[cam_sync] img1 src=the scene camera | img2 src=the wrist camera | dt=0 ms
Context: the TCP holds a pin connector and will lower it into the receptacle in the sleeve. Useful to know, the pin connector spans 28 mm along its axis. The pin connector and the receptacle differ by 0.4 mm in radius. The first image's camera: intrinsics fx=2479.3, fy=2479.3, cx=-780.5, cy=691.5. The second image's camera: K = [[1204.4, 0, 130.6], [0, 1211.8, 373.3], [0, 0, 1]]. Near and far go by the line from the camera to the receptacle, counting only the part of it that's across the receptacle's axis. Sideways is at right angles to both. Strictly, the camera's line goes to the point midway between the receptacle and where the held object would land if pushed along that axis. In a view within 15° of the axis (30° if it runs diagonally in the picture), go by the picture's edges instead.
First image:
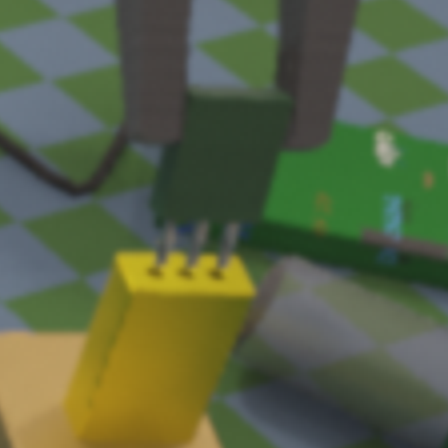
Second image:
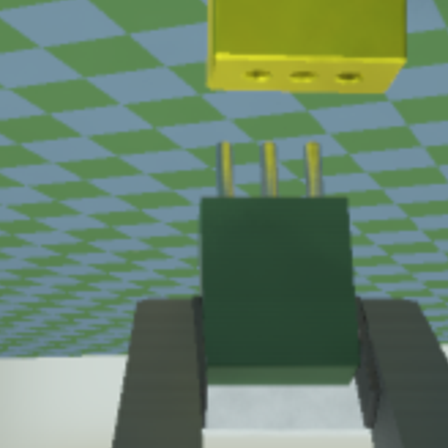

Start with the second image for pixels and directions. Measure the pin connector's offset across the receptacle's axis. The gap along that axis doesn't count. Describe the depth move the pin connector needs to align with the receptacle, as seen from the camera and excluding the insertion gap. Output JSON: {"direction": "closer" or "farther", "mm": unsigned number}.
{"direction": "closer", "mm": 6.0}
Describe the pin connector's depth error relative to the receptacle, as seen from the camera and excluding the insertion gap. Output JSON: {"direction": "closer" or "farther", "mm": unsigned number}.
{"direction": "farther", "mm": 6.0}
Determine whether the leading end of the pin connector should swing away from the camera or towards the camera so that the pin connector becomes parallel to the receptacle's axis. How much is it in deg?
towards, 16.0°
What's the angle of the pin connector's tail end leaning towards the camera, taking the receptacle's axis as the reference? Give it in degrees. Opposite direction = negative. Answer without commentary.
16.0
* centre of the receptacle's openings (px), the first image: (186, 272)
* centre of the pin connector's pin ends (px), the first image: (190, 265)
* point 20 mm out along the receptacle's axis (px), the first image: (226, 170)
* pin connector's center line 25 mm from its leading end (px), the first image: (230, 113)
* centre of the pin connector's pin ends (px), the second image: (268, 146)
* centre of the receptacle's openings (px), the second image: (303, 77)
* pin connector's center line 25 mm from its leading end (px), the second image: (277, 347)
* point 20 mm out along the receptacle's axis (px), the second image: (302, 256)
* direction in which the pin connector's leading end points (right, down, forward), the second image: [0.00, -0.93, 0.37]
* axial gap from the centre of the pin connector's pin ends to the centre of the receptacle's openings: 0.60 cm
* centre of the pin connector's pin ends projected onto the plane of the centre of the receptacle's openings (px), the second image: (268, 95)
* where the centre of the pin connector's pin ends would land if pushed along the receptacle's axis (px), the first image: (179, 295)
